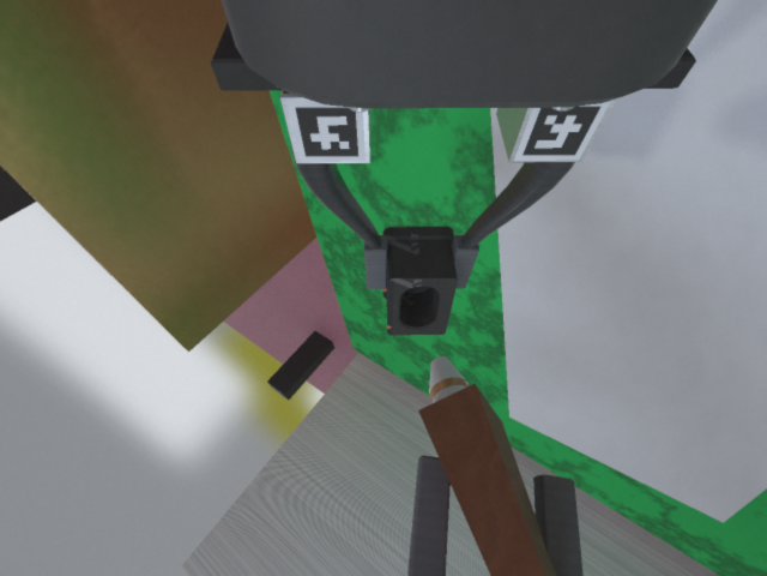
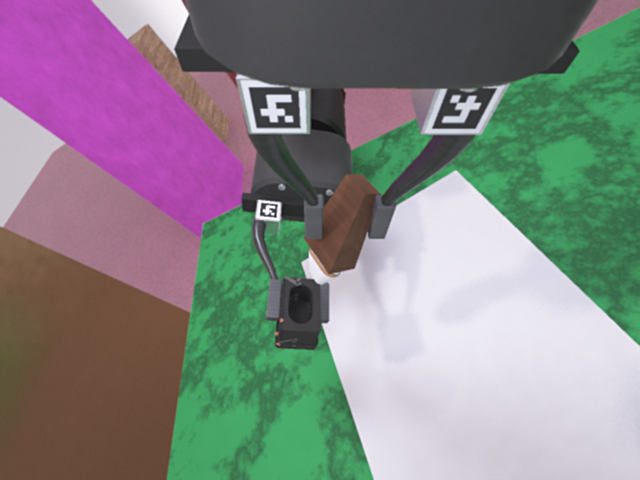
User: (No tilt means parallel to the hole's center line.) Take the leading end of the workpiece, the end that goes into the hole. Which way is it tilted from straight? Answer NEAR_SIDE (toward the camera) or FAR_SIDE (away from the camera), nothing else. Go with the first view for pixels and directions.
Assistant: FAR_SIDE
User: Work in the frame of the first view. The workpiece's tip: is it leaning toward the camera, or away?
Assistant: away
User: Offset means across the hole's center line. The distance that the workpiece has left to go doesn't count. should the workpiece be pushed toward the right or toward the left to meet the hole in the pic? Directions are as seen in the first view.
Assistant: toward the left
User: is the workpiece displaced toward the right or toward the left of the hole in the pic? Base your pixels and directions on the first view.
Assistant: toward the right
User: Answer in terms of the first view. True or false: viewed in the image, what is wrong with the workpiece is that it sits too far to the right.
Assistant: True
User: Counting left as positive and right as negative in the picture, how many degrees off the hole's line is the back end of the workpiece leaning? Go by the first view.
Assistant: -12.0°
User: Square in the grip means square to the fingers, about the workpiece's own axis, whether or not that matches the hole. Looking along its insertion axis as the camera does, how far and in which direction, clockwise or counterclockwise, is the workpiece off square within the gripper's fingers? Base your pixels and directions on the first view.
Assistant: It's 31.1° counterclockwise off square in the fingers.
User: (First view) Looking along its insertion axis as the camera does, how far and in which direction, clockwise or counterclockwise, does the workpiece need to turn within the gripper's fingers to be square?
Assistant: It needs to turn 31.1° clockwise in the fingers.
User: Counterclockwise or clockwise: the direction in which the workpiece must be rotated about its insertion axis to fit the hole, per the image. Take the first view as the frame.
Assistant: clockwise
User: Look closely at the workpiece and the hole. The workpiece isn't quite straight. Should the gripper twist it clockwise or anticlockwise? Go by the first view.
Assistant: clockwise
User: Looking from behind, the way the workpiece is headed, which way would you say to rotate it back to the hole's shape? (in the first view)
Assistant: Clockwise.
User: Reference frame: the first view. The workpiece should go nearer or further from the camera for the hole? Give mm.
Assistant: Further, 2.3 mm.
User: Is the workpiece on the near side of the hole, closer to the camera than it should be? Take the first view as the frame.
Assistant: Yes
